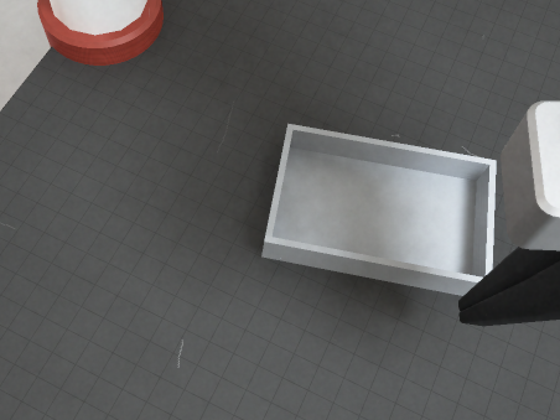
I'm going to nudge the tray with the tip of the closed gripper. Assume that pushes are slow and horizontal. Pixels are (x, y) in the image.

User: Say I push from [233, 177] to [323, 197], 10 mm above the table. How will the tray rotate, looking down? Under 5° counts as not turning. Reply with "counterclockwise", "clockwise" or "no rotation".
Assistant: no rotation
